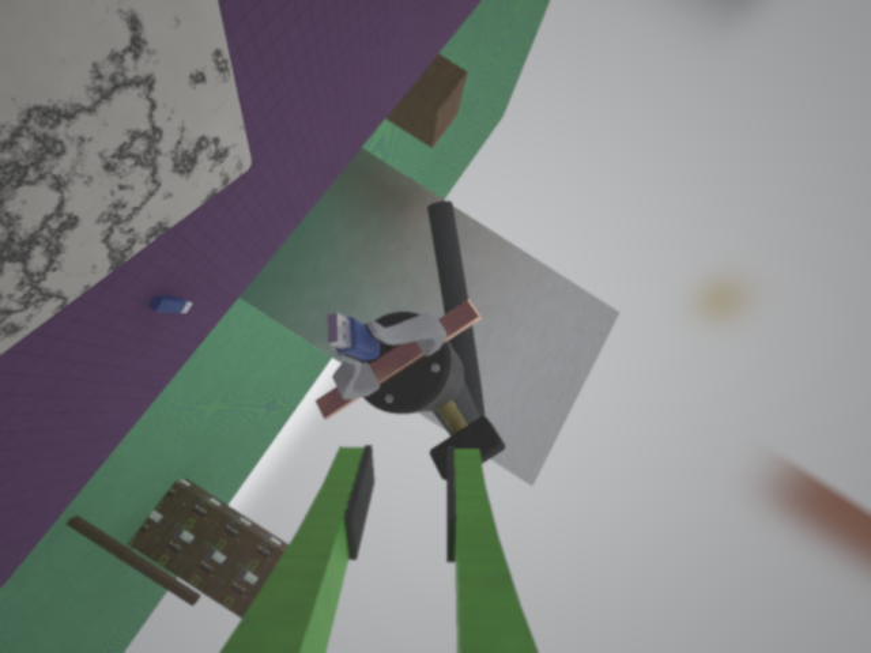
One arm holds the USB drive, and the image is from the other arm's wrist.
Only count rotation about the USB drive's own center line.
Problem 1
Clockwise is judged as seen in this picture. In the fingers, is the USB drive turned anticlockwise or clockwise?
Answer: Clockwise
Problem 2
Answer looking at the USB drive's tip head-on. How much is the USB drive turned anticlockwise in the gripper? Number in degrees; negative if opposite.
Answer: -26
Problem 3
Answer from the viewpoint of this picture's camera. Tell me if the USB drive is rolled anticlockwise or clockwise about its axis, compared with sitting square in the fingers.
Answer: Clockwise
